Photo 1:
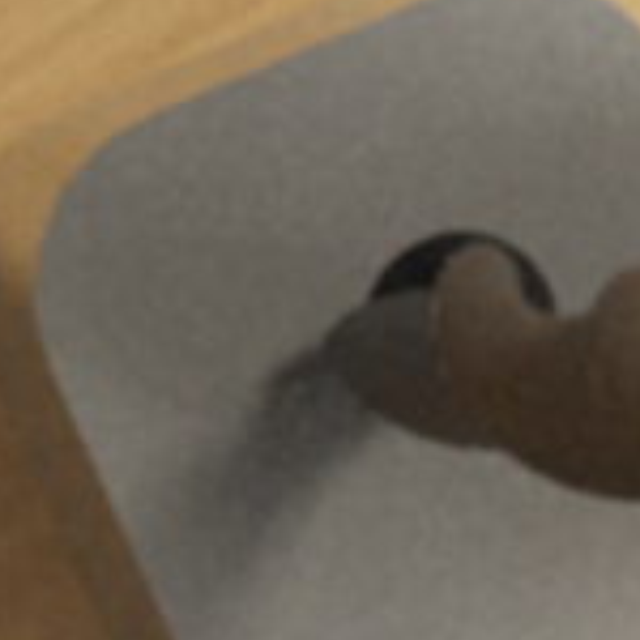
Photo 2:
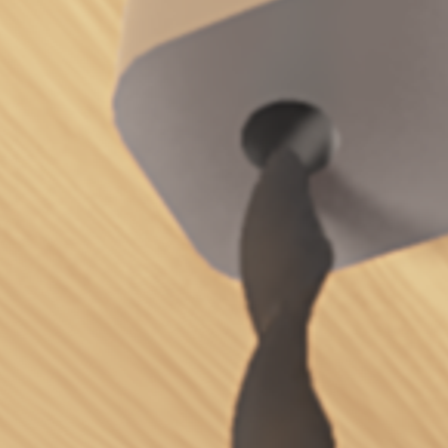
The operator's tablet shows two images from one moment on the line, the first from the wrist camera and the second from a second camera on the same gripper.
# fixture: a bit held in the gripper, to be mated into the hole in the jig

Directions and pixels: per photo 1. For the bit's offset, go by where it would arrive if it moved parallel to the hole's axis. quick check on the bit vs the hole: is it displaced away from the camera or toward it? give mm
toward the camera, 3 mm
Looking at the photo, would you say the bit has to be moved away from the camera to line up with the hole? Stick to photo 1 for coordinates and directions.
Yes
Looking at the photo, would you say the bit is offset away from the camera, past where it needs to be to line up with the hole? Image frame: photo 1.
No
